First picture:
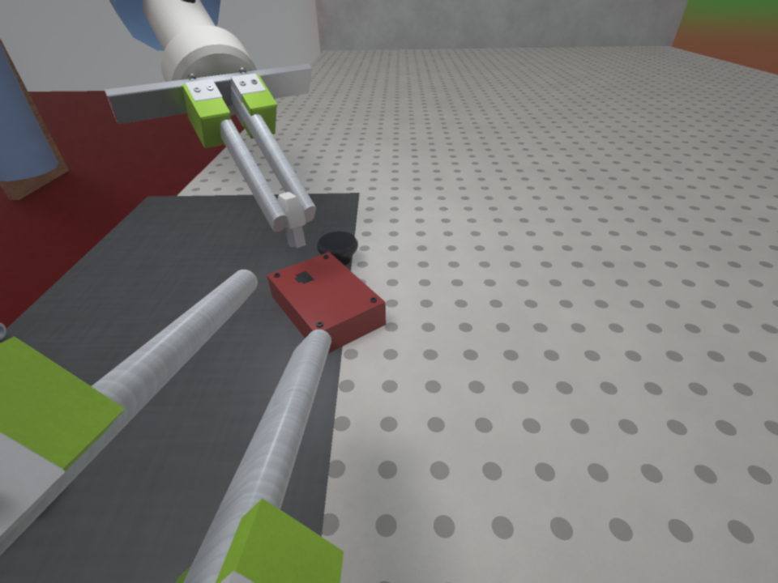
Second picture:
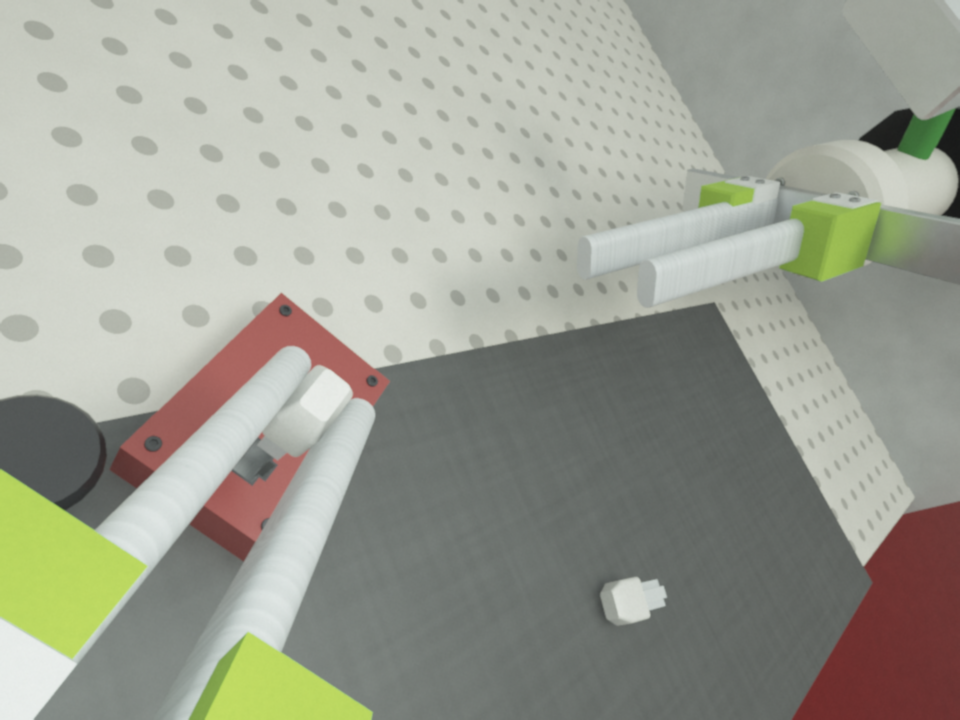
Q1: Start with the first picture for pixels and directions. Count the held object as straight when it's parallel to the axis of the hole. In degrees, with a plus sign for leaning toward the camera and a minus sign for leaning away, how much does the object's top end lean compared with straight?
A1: -4.0°
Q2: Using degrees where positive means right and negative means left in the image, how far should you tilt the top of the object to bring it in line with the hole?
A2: 1.9°
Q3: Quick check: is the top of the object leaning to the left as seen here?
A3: Yes.
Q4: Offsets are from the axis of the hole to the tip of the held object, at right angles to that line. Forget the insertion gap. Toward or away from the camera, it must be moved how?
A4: Toward the camera
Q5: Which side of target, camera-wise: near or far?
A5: Far.
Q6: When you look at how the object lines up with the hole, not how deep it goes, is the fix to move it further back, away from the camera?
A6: No
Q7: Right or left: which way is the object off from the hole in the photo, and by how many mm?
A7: Left, 0.7 mm
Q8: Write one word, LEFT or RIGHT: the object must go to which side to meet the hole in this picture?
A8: RIGHT
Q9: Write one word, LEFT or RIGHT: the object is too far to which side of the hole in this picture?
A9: LEFT
